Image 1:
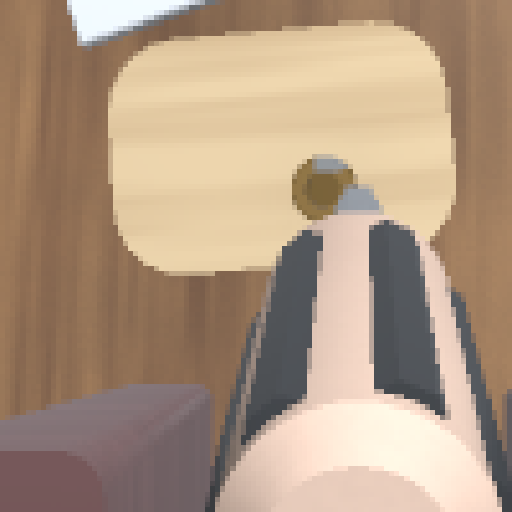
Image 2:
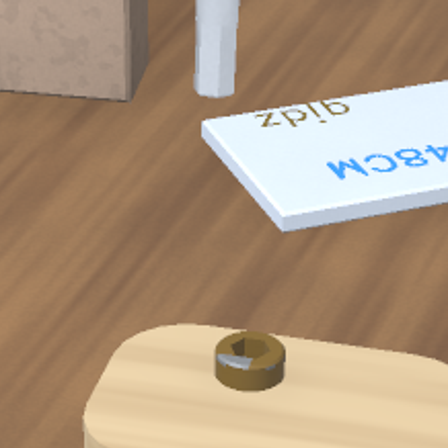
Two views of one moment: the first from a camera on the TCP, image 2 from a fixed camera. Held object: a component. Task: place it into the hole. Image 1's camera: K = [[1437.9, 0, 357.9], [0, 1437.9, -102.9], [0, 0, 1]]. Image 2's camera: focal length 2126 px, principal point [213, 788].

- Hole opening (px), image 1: [323, 189]
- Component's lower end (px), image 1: [358, 204]
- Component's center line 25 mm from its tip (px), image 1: [358, 248]
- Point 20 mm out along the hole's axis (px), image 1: [316, 191]
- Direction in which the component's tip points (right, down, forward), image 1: [0.00, 0.00, 1.00]
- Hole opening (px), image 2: [250, 348]
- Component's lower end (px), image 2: [213, 93]
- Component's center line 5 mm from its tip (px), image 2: [215, 57]
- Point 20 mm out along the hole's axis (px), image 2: [253, 230]
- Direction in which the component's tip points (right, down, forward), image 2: [-0.04, 0.84, 0.54]
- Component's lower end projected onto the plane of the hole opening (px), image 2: [210, 335]
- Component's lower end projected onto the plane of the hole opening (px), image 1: [365, 197]
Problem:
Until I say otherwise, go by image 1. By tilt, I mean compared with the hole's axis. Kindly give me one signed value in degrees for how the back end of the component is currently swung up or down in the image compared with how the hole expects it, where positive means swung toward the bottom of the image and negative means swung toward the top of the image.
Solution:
+10°
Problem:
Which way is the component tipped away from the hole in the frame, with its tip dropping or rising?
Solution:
rising
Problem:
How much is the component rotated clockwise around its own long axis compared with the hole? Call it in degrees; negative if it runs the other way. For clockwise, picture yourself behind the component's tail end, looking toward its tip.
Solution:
5
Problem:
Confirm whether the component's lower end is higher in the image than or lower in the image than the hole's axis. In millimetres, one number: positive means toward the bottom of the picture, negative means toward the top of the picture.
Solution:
1.3
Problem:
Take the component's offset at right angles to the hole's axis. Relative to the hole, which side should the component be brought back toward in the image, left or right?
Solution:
Left
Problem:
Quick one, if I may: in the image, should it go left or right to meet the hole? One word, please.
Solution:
left
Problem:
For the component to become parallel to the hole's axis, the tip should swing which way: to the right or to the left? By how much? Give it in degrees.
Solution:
Right, 2°
